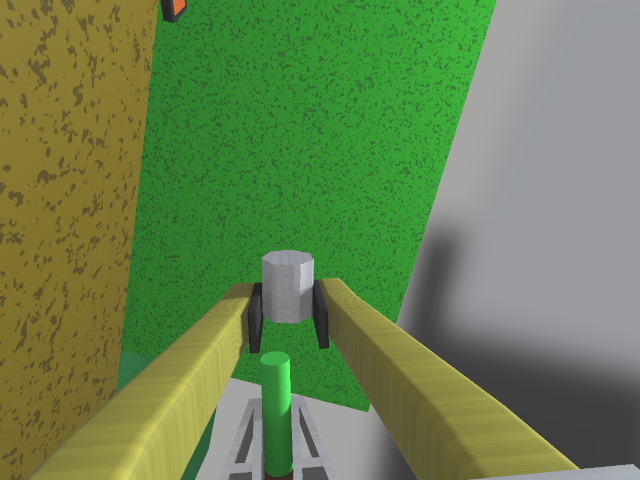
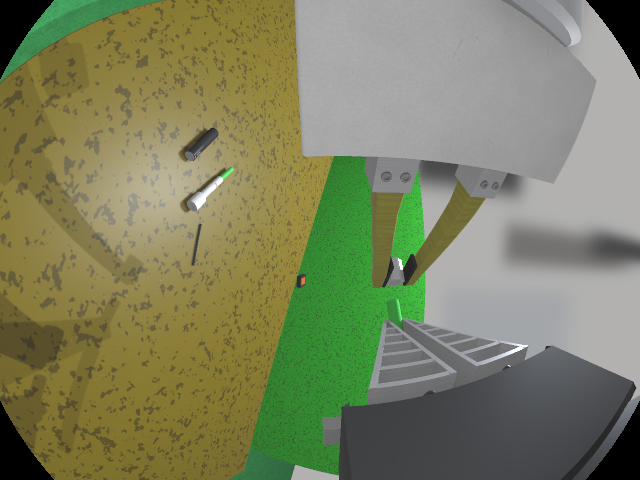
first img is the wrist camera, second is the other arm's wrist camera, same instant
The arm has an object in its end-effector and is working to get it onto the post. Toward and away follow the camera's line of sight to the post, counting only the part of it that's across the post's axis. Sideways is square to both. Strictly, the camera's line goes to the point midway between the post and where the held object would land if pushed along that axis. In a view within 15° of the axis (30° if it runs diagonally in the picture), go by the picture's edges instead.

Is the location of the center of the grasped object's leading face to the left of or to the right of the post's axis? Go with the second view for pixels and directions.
Right
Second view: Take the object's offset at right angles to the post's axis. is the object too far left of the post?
no
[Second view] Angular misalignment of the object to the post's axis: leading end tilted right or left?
Left
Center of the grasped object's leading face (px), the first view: x=287, y=313
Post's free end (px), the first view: x=274, y=358
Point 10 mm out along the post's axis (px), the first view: x=273, y=327
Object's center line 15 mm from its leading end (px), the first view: x=288, y=265
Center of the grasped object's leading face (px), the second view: x=394, y=282
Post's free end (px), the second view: x=392, y=301
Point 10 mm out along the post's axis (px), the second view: x=390, y=289
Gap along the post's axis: 14.5 mm
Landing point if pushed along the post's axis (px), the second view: x=398, y=300
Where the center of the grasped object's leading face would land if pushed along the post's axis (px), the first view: x=288, y=358
